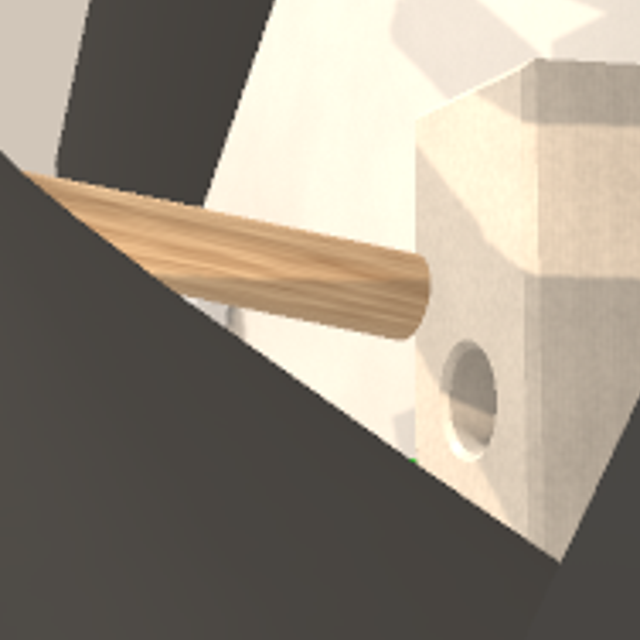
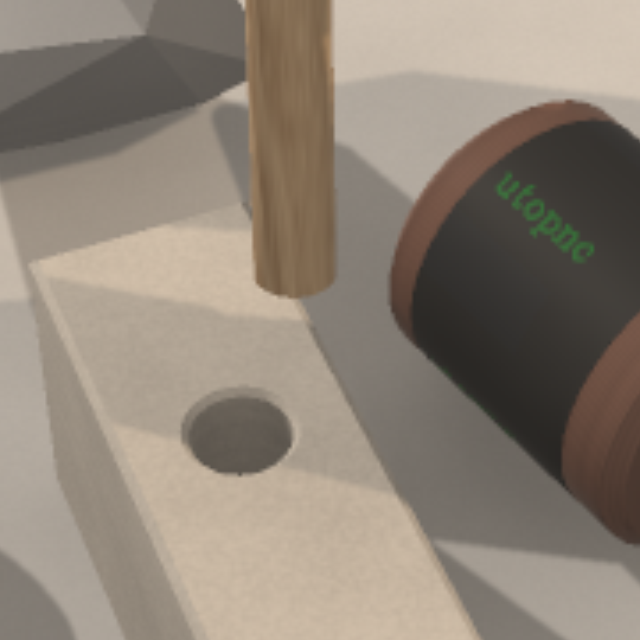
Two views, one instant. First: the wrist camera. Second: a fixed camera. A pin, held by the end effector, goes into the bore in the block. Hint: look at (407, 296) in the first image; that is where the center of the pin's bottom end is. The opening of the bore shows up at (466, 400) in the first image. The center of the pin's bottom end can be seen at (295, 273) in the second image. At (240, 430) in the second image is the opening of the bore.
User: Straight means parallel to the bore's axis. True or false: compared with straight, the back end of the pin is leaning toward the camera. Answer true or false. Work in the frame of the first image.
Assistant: true
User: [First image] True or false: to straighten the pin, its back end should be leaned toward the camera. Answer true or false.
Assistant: false
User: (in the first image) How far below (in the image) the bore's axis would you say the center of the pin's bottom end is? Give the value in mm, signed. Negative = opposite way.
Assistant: -10
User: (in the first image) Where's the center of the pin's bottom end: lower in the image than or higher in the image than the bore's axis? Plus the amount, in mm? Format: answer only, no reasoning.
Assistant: Higher, 10 mm
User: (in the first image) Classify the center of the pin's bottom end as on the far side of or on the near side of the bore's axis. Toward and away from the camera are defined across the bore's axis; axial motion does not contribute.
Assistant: Near side
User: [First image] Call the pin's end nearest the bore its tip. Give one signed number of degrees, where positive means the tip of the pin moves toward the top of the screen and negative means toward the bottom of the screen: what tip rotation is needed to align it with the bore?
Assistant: 8
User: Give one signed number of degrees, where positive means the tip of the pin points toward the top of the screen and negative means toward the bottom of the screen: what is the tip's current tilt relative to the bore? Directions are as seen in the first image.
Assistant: -8
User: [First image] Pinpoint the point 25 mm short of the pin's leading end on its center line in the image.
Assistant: (161, 245)
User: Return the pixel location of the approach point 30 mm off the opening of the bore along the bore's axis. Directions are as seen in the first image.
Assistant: (181, 384)
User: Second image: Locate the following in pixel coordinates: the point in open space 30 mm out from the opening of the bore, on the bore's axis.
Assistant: (225, 225)
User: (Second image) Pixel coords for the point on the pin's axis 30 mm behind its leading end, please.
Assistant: (289, 31)
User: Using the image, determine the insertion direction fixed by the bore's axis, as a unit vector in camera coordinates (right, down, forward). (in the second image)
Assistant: [0.05, 0.74, 0.67]
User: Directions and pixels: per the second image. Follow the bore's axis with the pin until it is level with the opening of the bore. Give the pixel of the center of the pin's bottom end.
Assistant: (298, 343)
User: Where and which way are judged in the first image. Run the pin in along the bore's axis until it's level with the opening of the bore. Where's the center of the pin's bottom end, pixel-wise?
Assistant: (514, 303)
